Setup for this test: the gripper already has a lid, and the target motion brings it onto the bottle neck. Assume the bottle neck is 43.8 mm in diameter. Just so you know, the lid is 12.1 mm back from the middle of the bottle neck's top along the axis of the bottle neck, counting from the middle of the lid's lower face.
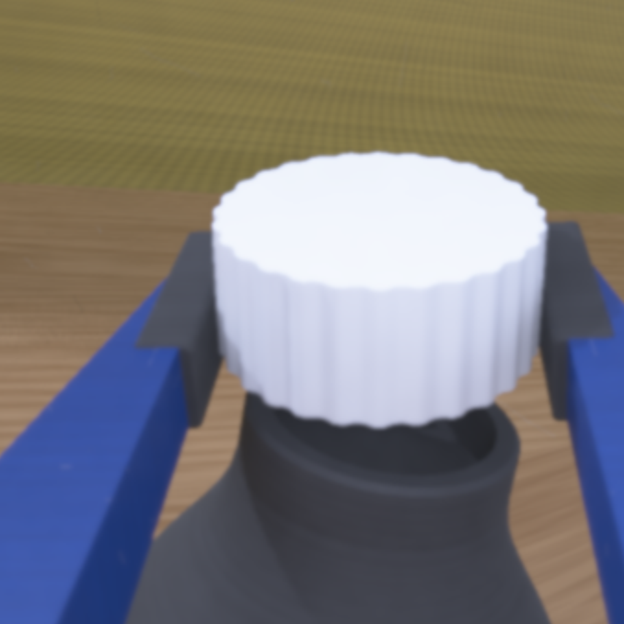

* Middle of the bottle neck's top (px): (384, 411)
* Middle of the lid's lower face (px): (378, 333)
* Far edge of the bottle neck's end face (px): (394, 355)
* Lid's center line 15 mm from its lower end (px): (379, 245)
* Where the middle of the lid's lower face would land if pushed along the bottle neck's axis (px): (365, 403)
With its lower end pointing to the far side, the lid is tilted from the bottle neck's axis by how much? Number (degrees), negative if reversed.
7
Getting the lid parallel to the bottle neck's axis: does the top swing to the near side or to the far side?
Far side
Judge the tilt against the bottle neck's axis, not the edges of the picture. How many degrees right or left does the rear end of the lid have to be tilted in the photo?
9° right.
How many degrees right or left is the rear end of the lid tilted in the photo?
9° left.
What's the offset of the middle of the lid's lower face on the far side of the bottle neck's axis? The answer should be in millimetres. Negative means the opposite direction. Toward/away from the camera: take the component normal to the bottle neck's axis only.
1
